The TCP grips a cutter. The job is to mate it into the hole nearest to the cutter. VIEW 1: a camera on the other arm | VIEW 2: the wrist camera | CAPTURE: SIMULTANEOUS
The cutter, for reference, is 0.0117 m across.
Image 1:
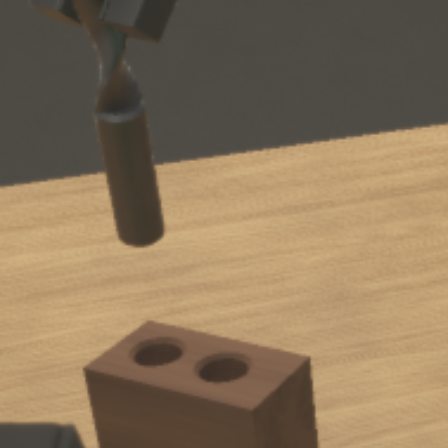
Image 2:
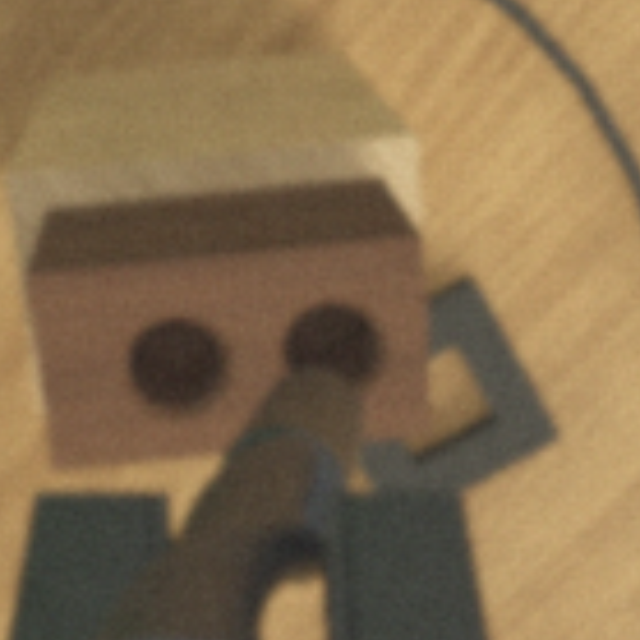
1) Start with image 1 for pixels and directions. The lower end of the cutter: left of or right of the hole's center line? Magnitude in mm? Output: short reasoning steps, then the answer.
Leading end at (142, 235), hole at (157, 351)
Gap along the axis ≈ 37.6 mm
Pushed straight in, it lands at (162, 364)
Its miss has a component of 3.1 px right
Scale that way ≈ 3.85 px/mm
Offset = 3.1 / 3.85 = 0.8 mm
So: Right, 0.8 mm
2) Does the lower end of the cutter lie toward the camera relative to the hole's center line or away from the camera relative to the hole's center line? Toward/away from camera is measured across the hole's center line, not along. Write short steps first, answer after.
Image 1: leading end at (142, 235), hole at (157, 351)
Image 2: leading end at (314, 418), hole at (331, 351)
Let g be the gap along the axis, d the offset away from image 1's camera, and s the offset to the right in image 1
s ≈ 0.8 mm
In image 1 it looks 29.3 mm out along the axis: 0.87 g + 0.49 d = 29.3
In image 2 it looks 6.5 mm out along the axis: 0.33 g + 0.84 d + 0.44 s = 6.5
Solving: g = 38.0 mm, d = -7.6 mm
So: Toward
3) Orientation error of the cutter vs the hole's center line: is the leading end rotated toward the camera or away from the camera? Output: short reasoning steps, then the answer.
If it were straight, the cutter would be seen about 66° from end-on
It's seen about 52° from end-on
Its rear end leans 66 - 52 = 14° toward the camera, so its leading end points away from the camera
So: Away
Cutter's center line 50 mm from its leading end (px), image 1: (111, 61)
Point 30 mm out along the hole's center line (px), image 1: (141, 251)
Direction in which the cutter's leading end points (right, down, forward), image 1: [-0.03, 0.73, 0.68]
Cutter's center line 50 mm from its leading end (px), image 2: (263, 527)
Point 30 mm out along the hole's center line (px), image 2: (357, 430)
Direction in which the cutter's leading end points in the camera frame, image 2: [0.12, -0.13, 0.98]
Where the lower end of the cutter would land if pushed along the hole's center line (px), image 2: (288, 319)
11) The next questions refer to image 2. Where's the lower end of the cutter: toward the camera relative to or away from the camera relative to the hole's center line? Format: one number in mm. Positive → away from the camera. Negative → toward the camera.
-6.0
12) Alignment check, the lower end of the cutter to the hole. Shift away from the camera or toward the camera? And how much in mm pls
Away, 6.0 mm
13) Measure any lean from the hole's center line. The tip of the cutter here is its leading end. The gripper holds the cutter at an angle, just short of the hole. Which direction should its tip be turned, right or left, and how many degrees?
Left, 7 degrees
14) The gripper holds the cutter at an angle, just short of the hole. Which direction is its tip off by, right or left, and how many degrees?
Right, 7 degrees
